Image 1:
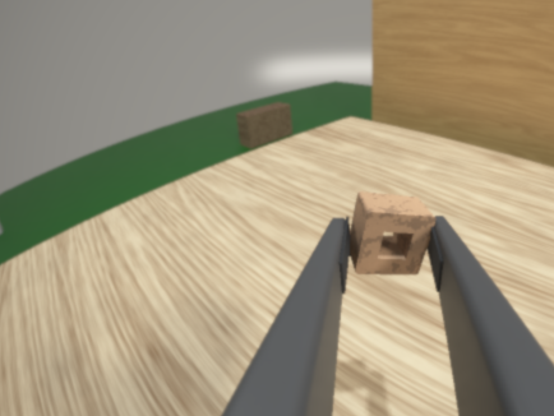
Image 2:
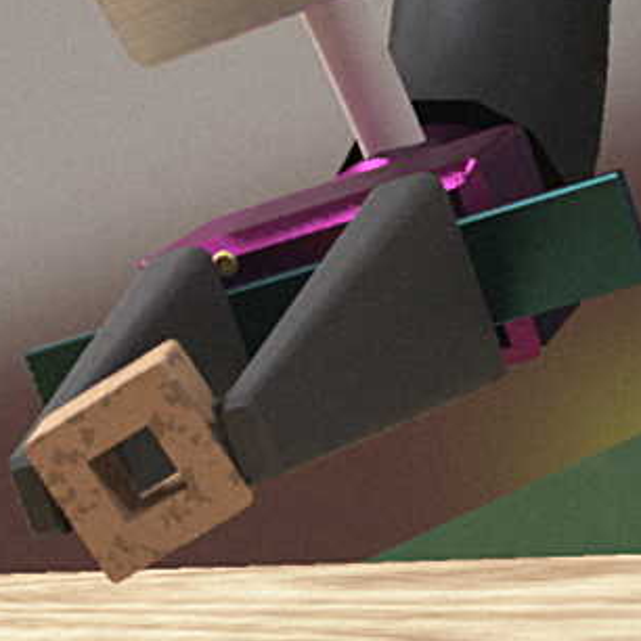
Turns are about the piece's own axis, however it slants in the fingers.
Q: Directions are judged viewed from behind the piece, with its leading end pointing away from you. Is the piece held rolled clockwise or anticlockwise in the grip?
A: clockwise
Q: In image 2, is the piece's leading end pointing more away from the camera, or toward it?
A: toward
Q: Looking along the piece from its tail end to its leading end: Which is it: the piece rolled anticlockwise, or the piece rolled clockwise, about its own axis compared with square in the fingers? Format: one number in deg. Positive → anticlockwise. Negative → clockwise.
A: -13
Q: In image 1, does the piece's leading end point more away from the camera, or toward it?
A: away
